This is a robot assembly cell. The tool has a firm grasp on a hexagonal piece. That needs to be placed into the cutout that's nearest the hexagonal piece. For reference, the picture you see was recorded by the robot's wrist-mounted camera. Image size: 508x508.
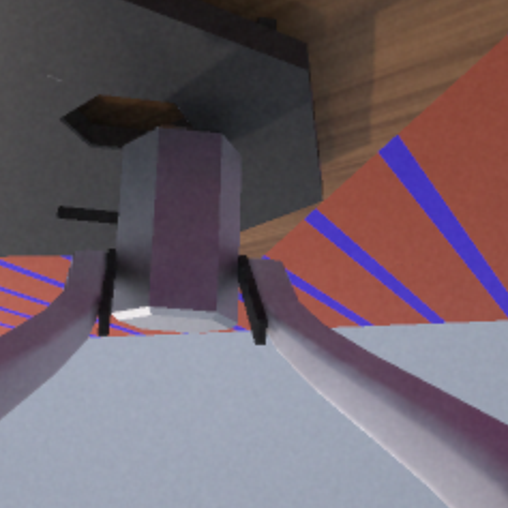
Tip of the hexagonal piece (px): (182, 145)
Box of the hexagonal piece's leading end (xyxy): [133, 125, 232, 162]
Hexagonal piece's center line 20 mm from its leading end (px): (178, 246)
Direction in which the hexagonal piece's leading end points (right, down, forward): [0.07, -0.94, 0.32]
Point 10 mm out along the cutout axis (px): (125, 174)
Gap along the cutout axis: 3 mm
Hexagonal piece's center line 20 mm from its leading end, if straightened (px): (178, 245)
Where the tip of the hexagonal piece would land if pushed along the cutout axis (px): (183, 132)
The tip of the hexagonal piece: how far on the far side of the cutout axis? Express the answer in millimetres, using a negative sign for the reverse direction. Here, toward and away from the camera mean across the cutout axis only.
1
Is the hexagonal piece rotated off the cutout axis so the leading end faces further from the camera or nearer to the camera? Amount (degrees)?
Nearer, 2°
